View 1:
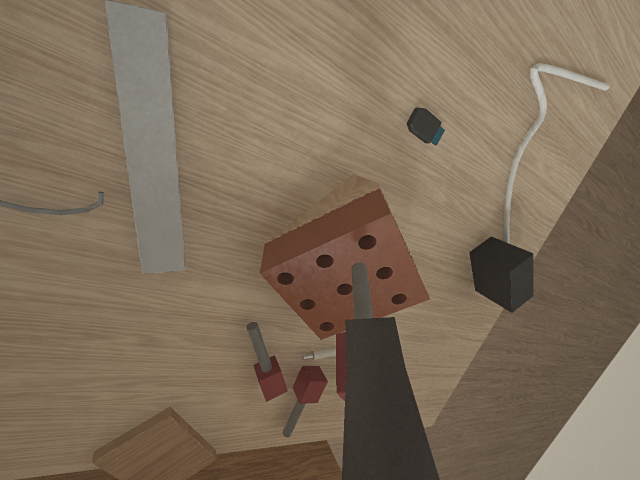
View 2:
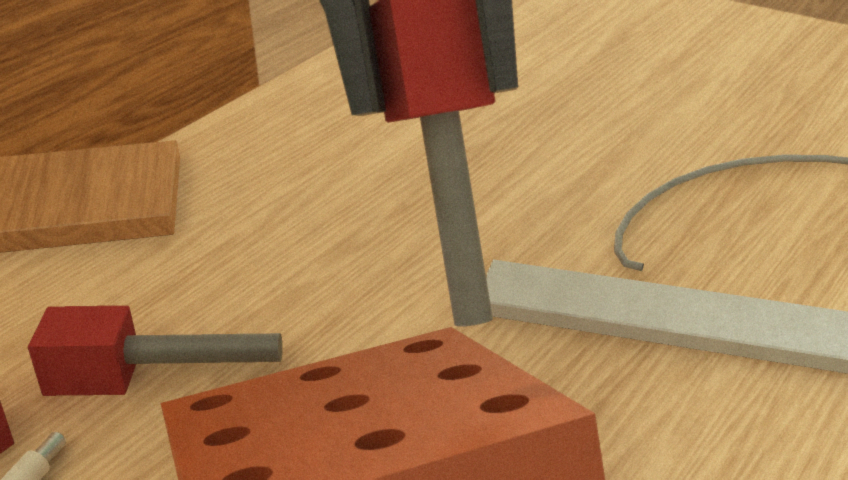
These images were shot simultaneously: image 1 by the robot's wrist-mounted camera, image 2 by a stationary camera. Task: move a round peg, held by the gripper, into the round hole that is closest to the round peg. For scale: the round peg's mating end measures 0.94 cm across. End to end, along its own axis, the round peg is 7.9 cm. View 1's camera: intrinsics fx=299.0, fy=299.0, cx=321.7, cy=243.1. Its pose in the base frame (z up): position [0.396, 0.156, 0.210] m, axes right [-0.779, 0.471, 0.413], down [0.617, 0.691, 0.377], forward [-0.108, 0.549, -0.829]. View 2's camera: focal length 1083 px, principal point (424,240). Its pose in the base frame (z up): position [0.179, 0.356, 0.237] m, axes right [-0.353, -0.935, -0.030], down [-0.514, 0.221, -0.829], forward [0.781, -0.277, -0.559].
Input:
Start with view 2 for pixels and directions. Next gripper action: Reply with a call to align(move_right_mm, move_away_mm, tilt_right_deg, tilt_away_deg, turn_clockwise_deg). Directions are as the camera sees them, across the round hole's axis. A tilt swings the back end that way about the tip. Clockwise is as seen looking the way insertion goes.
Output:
align(3.9, -8.5, 0, -5, 0)
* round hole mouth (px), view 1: (367,242)
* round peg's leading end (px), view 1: (359,268)
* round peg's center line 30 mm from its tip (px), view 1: (362,306)
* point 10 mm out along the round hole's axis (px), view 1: (370,252)
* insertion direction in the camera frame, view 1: [-0.05, -0.60, 0.80]
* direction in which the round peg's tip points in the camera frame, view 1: [0.04, -0.60, 0.80]
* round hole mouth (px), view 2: (504,403)
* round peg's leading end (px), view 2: (473,321)
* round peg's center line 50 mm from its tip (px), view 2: (439,115)
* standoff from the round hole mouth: 19 mm
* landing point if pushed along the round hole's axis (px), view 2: (486,394)
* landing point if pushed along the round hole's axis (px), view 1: (354,249)
